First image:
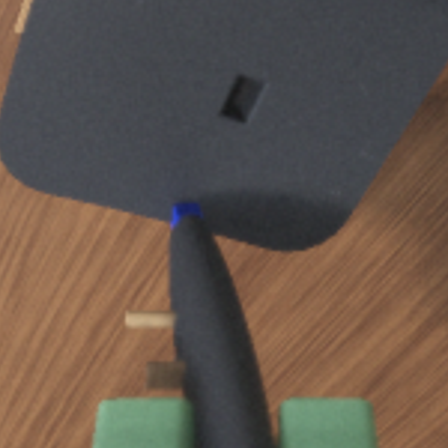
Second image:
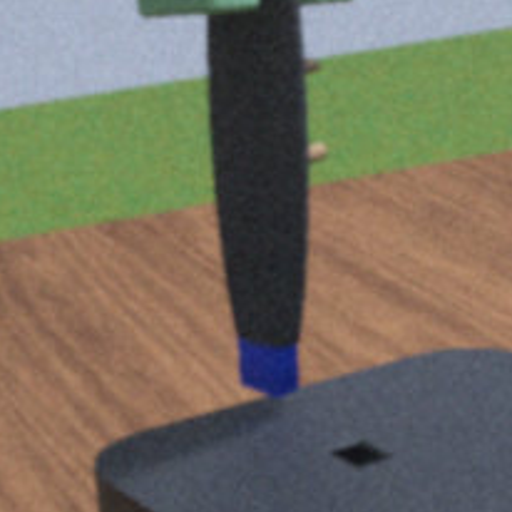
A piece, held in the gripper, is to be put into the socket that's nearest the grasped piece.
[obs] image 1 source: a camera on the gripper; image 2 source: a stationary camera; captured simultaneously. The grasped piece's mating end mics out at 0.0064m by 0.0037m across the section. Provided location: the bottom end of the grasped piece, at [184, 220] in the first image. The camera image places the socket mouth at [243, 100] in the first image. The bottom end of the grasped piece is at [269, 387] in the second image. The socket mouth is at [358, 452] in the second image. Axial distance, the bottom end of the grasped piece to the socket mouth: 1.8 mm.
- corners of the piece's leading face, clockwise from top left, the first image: [174, 201], [198, 202], [193, 238], [170, 237]
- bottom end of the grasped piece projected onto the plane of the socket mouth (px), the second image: [271, 401]
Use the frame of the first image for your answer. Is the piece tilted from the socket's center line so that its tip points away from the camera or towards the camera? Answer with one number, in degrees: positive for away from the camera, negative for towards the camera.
4
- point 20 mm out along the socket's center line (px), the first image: [266, 164]
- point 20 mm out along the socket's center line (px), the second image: [343, 280]
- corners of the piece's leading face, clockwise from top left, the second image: [239, 385], [262, 375], [299, 389], [277, 399]
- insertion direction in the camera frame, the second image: [0.09, 0.97, 0.24]
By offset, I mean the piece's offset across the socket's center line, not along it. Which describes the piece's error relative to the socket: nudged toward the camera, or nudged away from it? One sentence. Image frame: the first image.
It's nudged away from the camera.
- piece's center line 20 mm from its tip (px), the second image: [262, 228]
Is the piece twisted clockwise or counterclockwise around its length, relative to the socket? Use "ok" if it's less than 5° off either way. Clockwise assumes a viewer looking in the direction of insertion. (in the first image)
counterclockwise
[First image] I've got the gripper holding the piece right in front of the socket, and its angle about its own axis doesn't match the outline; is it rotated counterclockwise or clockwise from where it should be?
It's rotated 14° counterclockwise from where it should be.
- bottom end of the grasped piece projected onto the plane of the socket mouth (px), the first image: [183, 214]
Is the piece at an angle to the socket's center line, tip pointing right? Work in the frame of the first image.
no
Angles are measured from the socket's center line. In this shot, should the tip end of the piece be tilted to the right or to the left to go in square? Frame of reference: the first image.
It should be tilted to the right.
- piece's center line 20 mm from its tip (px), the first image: [199, 289]
